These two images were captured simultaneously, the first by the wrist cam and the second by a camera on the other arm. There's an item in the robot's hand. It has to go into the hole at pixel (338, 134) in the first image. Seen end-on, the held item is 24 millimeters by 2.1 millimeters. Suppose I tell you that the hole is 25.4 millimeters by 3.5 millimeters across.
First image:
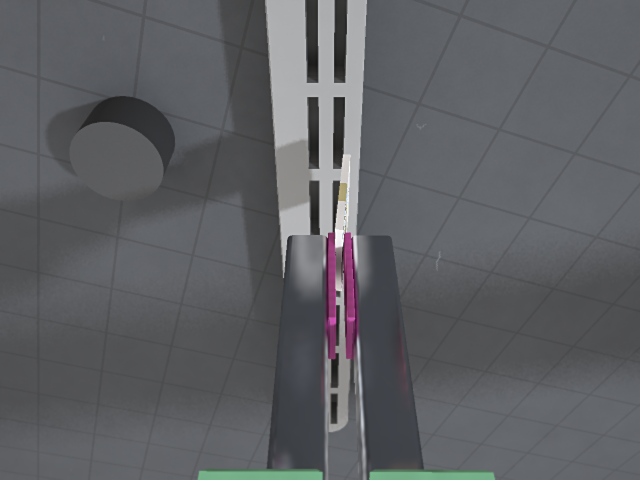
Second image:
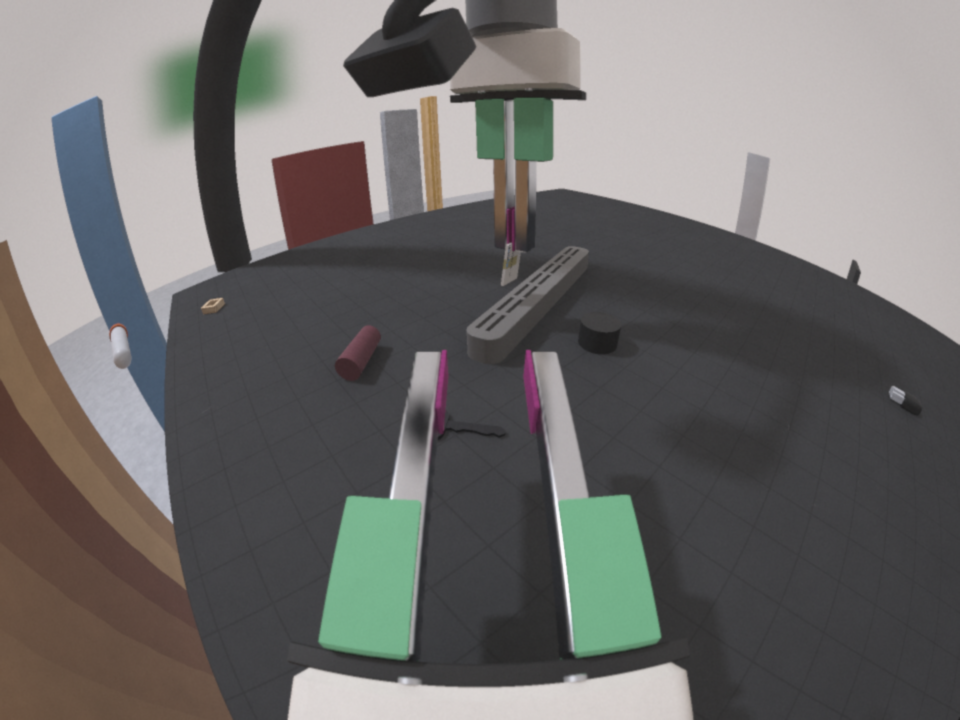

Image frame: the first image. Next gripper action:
Swing the item's tail end 5° to the right and 6° nearer to the camera, pivoting on its leading end. Move the item 2 mm to the left and 10 mm nearer to the camera. Then push it straight in.
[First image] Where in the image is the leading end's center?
[345, 185]
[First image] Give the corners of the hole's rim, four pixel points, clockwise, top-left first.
[333, 97], [345, 97], [343, 169], [332, 169]
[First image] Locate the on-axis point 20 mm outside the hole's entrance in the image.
[339, 168]
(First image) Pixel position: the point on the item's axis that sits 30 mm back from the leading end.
[339, 257]
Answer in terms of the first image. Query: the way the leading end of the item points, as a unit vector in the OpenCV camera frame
[0.09, -0.71, 0.70]
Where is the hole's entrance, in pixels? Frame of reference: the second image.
[505, 303]
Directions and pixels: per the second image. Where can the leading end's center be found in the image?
[509, 281]
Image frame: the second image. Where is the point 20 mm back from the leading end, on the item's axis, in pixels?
[512, 257]
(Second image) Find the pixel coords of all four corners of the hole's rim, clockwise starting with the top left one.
[495, 309], [511, 296], [514, 297], [499, 310]
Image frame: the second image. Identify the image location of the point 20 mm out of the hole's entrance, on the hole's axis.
[505, 279]
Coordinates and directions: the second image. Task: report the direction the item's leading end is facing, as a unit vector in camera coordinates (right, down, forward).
[-0.09, 0.84, 0.53]
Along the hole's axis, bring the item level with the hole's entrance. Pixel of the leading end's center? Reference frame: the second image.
[508, 298]
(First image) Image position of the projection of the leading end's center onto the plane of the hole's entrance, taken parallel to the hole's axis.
[344, 161]
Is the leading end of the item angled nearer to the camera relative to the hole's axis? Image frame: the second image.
yes
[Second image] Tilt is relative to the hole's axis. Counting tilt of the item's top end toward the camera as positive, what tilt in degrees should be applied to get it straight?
3°
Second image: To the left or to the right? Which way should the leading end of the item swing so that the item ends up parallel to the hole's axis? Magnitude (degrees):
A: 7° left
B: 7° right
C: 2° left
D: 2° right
B
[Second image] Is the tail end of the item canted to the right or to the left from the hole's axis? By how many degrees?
right, 7°
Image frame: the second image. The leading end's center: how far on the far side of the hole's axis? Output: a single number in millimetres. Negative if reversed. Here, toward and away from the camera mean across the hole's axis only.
10
